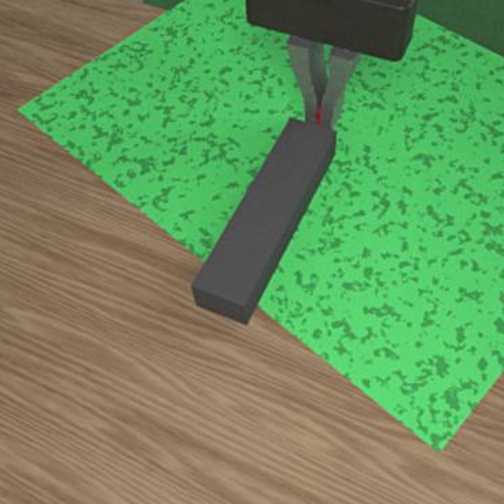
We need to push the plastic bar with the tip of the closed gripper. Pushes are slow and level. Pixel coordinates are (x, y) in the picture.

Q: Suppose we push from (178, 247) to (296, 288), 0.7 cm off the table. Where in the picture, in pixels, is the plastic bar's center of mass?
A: (270, 213)

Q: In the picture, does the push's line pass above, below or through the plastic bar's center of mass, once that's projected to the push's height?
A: Below it

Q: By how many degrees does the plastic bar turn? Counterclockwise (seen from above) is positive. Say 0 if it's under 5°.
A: 41
